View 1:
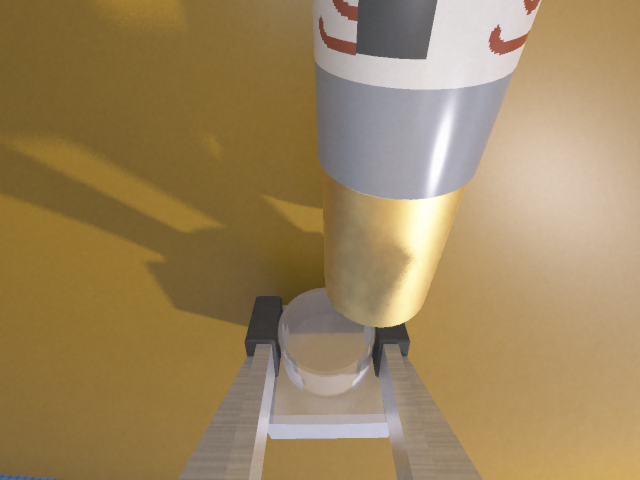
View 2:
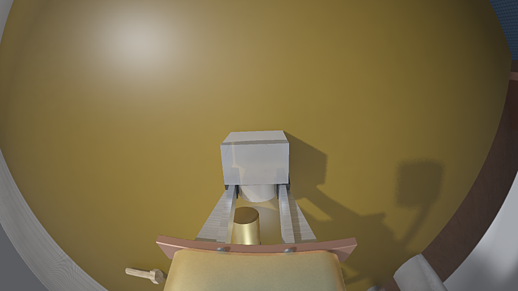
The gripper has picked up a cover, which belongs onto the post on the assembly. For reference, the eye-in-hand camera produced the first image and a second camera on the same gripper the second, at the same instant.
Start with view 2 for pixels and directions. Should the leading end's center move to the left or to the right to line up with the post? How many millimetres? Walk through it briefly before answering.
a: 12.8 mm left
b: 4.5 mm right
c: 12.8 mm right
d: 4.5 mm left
Leading end at (258, 192), post at (244, 214)
Gap along the axis ≈ 23.1 mm
Pushed straight on, it lands at (259, 214)
Its miss has a component of 14.9 px to the right
Scale that way ≈ 1.16 px/mm
Offset = 14.9 / 1.16 = 12.8 mm
So: a

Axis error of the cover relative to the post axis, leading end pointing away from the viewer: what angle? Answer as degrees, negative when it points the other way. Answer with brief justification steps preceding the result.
If it were straight, the cover would be seen about 60° from end-on
It's seen about 60° from end-on
Its tail end leans 60 - 60 = 0°
So: 0

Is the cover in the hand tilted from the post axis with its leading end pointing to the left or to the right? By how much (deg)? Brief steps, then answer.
Leading end at (258, 192)
30 mm back along its center line: (256, 157)
If it were straight, that would be at (256, 157)
The difference has a component of 0.2 px to the left
At about 1.34 px/mm, that's 0.2 / 1.34 = 0.1 mm
Its tail end leans asin(0.1 / 30) = 0° that way
So: 0°
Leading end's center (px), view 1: (326, 326)
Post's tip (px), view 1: (374, 282)
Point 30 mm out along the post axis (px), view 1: (365, 338)
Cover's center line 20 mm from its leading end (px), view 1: (327, 355)
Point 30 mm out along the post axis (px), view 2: (241, 185)
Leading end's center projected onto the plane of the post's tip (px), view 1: (325, 281)

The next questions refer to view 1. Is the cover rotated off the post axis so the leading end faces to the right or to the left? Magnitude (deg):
0°
